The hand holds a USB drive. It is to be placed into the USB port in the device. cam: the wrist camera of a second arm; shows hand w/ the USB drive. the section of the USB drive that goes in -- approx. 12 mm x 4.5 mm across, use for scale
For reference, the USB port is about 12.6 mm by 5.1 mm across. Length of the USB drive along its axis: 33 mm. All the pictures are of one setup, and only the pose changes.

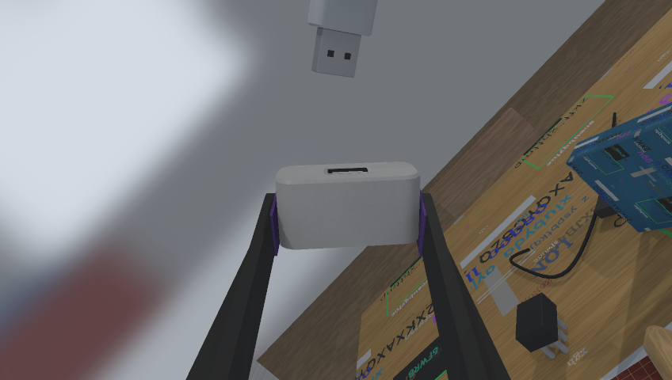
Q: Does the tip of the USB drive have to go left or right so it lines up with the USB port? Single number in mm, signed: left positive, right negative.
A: -3.7
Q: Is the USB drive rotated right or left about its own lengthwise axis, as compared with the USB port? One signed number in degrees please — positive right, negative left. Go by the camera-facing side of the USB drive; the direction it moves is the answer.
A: 20.7
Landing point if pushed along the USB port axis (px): (335, 172)

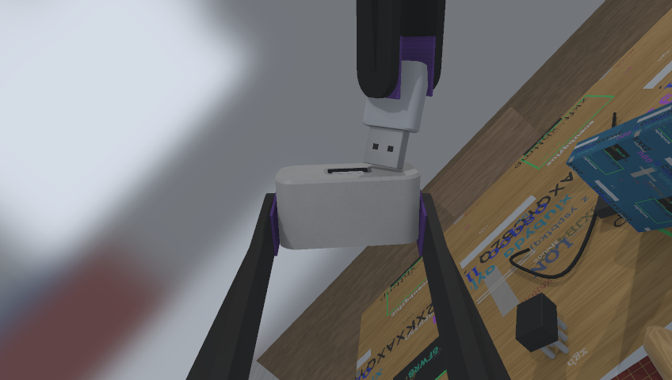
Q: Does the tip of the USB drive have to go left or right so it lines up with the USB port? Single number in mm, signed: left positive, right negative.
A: 11.1
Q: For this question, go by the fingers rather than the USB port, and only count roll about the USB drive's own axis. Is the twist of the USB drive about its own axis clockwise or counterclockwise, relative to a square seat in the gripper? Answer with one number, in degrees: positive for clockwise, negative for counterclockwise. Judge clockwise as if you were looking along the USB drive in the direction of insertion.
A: -21.5
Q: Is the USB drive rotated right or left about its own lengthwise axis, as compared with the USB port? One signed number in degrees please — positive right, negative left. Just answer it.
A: -37.8
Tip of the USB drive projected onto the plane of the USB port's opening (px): (382, 169)

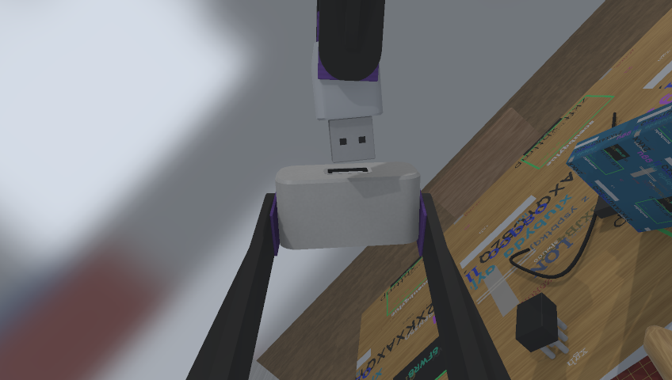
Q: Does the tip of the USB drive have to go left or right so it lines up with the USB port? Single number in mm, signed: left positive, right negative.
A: 1.8
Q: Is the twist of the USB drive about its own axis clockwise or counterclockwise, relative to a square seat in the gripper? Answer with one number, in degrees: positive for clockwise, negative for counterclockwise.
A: 0.0
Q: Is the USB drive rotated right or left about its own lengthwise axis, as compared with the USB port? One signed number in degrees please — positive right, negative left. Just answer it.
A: 2.2
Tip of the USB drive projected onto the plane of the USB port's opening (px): (353, 181)

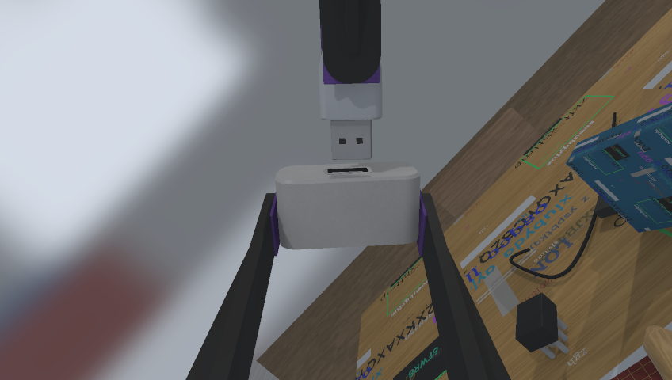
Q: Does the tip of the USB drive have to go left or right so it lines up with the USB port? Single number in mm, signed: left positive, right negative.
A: 1.6
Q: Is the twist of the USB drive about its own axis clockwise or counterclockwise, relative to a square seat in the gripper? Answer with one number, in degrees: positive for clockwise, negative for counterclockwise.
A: 13.7
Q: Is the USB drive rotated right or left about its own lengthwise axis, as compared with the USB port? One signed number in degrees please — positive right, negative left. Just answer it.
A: -13.7
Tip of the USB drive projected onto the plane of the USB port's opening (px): (352, 172)

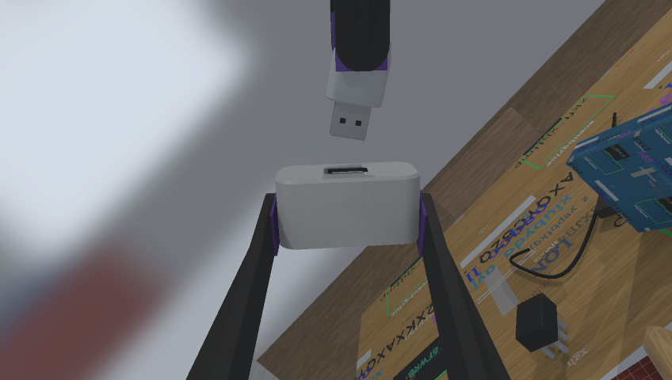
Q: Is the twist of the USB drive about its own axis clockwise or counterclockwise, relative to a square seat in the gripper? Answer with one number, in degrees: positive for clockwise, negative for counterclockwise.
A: 1.8
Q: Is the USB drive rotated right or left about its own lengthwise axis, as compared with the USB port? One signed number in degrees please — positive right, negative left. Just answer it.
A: -0.3
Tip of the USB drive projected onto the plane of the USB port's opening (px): (347, 159)
